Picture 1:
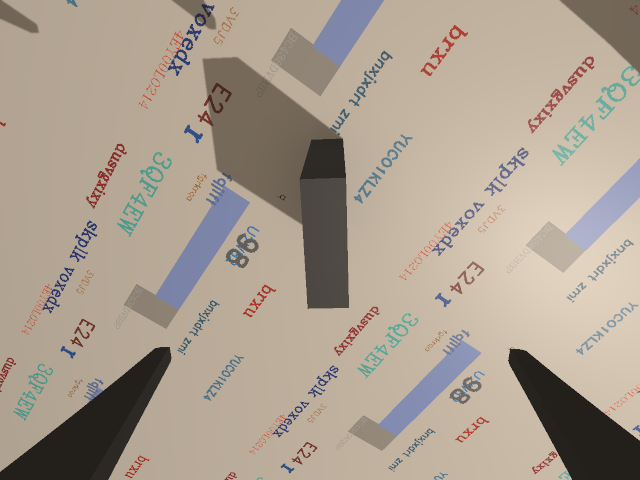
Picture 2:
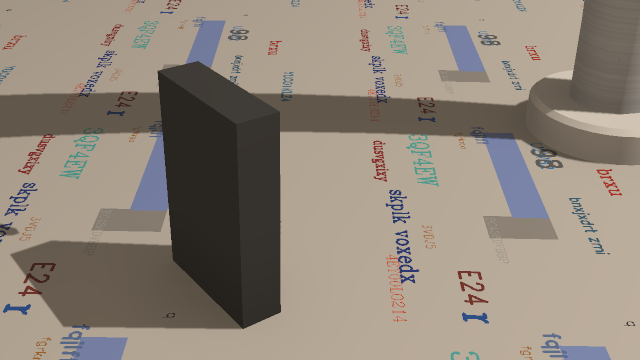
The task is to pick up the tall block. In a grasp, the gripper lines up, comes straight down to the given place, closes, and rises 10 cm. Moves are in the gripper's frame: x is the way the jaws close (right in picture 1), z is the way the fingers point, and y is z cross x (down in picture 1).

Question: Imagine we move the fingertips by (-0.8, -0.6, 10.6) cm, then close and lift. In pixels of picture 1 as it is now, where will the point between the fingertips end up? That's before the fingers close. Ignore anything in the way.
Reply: (320, 202)

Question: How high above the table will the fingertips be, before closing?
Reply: 6.2 cm

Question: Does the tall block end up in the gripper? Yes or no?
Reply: Yes
